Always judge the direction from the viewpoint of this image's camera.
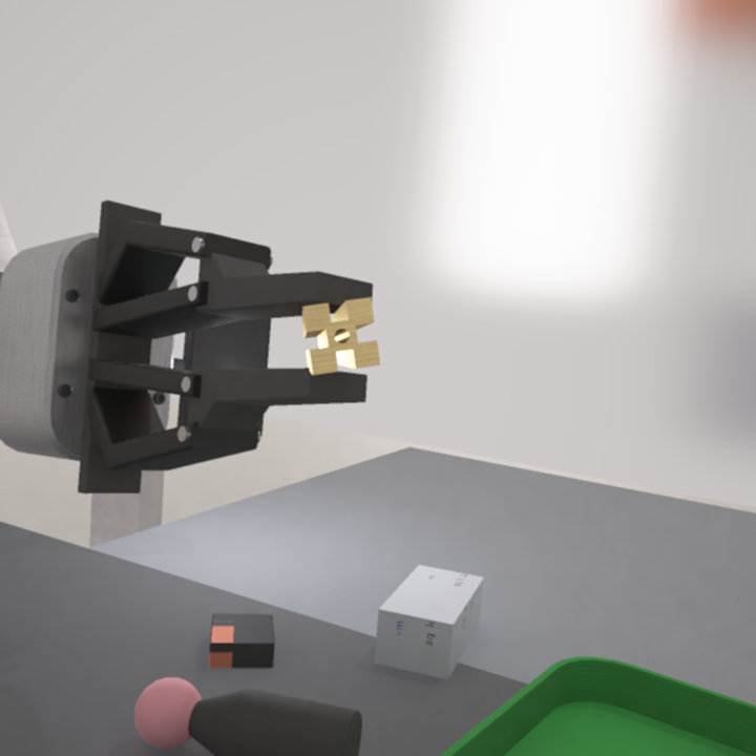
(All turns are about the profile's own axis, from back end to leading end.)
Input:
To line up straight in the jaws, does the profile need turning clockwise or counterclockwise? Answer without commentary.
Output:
clockwise
